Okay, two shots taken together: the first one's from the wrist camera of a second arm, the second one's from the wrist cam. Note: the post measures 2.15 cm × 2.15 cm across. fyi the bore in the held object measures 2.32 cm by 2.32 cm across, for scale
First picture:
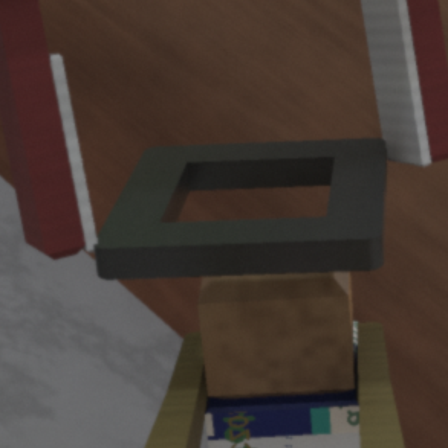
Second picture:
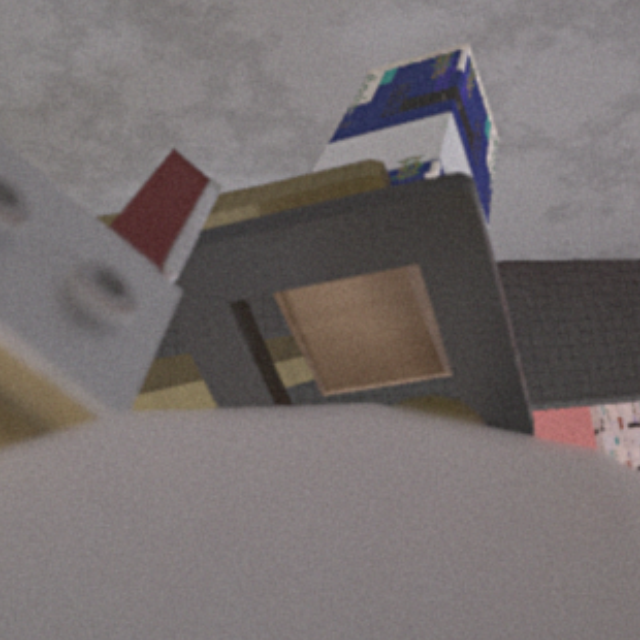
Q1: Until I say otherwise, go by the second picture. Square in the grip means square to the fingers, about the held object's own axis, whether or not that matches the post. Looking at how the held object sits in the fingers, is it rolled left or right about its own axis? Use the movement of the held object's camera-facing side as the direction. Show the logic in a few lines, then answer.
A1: Across its leading end, its midline runs from (216, 364) to (508, 311)
Square in the fingers, that would run from (262, 417) to (467, 246)
So it's rolled about 31° right
So: right
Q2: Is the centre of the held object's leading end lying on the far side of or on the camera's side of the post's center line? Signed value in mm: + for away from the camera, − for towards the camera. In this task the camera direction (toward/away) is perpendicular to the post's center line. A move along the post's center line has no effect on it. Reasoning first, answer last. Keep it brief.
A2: The second picture: leading end at (355, 340), post at (363, 333)
The first picture: leading end at (254, 217), post at (275, 250)
Let g be the gap along the axis, d the offset away from the second picture's camera, and s the offset to the right in the second picture
s ≈ -0.7 mm
In the second picture it looks 1.0 mm out along the axis: 0.63 g + 0.78 d = 1.0
In the first picture it looks 5.1 mm out along the axis: 0.88 g - 0.3 d + 0.37 s = 5.1
Solving: g = 5.1 mm, d = -2.9 mm
So: -2.9
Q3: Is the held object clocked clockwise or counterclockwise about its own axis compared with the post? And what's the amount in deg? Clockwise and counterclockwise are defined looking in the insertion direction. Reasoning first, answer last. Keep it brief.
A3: Across its leading end, its midline runs from (216, 364) to (508, 311)
Matched to the post, that would run from (219, 369) to (507, 305)
So it's rolled about 3° clockwise
So: clockwise, 3°
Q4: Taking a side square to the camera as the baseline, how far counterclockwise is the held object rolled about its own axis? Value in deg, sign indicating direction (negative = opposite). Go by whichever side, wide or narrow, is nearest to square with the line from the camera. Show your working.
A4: Across its leading end, its midline runs from (216, 364) to (508, 311)
Square to the camera, that would run from (205, 306) to (505, 372)
So it's rolled about 27° counterclockwise
So: 27
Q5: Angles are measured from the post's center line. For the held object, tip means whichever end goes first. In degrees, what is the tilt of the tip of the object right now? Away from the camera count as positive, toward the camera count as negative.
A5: +2°
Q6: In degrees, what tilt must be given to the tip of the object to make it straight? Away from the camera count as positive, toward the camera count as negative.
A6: -2°
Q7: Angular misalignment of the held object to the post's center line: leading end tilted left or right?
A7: left
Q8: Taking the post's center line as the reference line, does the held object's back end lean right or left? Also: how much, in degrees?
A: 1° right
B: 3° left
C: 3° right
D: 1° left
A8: C
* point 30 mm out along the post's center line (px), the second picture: (309, 503)
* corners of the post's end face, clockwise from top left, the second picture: (278, 292), (404, 266), (445, 373), (327, 392)
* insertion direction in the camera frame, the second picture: [0.18, -0.51, 0.84]
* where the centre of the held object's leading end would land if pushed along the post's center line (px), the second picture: (363, 316)
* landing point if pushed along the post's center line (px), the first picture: (257, 248)
